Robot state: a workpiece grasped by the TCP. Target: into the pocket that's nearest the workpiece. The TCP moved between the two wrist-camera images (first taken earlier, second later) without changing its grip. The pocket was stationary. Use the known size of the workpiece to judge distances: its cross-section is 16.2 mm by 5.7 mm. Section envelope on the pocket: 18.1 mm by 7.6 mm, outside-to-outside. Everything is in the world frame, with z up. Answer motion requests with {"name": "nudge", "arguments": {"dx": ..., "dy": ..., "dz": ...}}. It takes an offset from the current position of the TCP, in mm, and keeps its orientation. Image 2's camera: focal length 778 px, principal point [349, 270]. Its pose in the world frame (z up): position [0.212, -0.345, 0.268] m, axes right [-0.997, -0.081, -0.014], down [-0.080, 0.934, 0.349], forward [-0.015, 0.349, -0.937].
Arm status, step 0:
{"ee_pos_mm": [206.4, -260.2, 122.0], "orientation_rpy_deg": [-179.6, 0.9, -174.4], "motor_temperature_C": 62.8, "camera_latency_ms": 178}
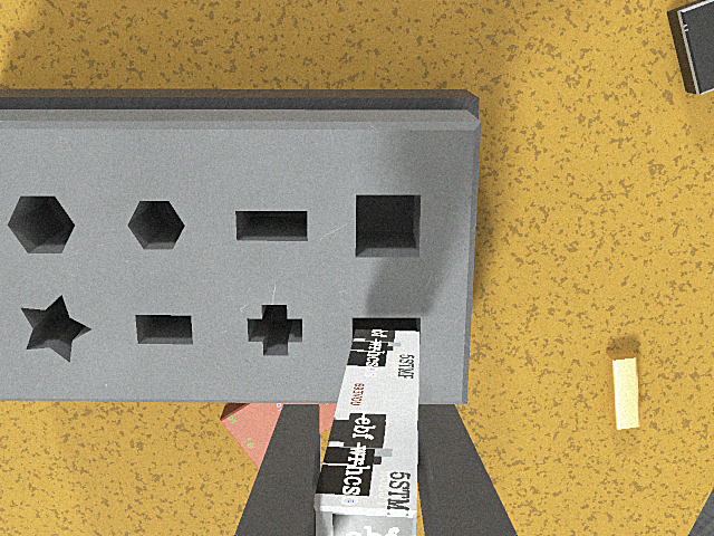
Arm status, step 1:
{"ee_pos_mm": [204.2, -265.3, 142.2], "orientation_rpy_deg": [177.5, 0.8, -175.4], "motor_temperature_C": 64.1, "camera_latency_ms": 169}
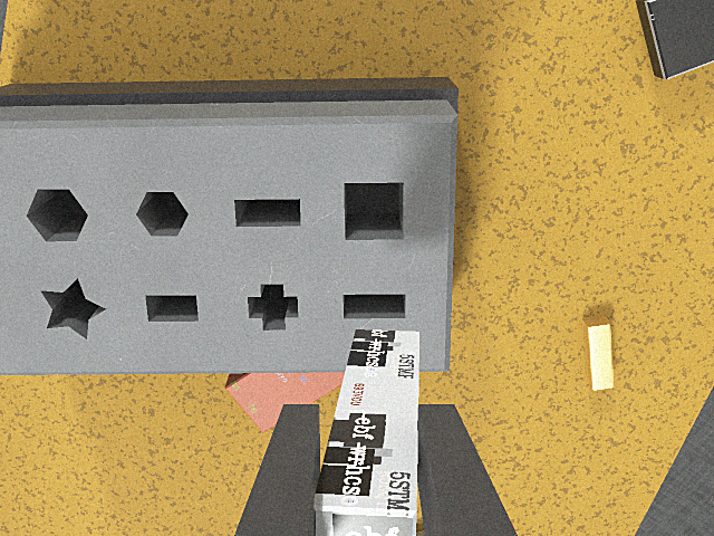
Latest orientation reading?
[177.5, 0.8, -175.4]
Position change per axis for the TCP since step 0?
[-2.2, -5.1, 20.2]
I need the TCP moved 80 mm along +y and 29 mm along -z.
{"name": "nudge", "arguments": {"dx": 0.0, "dy": 80.0, "dz": -29.0}}
